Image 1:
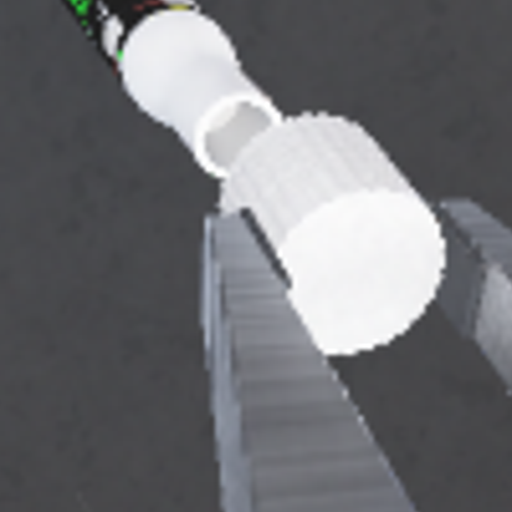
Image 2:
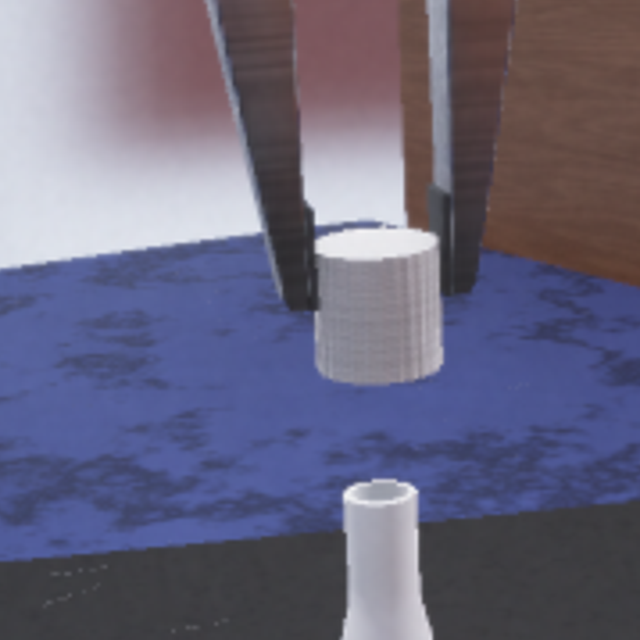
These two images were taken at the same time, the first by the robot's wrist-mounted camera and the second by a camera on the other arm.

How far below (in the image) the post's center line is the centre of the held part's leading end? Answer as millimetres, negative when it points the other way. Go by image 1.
-0.7
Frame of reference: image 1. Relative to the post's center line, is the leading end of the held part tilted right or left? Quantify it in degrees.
1° right
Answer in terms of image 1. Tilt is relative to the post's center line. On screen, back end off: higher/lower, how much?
Lower, 4°
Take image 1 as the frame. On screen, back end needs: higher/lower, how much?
Higher, 4°
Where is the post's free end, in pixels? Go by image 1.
(239, 137)
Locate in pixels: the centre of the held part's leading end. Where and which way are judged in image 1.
(302, 192)
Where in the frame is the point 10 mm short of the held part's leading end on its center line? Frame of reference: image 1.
(332, 238)
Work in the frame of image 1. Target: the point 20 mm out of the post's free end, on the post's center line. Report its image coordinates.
(297, 205)
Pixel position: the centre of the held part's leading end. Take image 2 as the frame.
(380, 364)
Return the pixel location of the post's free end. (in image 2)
(379, 492)
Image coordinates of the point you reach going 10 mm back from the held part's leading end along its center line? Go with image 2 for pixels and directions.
(376, 294)
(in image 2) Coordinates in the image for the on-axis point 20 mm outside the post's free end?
(373, 354)
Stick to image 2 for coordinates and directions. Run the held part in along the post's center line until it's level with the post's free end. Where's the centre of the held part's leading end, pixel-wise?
(385, 489)
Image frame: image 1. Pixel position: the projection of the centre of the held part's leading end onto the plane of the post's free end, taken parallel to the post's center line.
(248, 131)
